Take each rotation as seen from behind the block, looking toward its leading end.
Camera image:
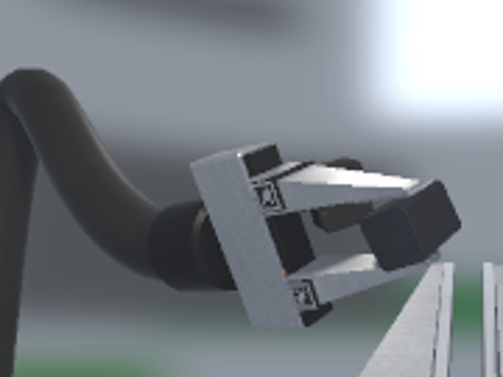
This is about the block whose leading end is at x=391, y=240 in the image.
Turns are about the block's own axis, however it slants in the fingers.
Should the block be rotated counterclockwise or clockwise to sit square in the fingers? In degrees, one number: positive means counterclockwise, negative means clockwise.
+10
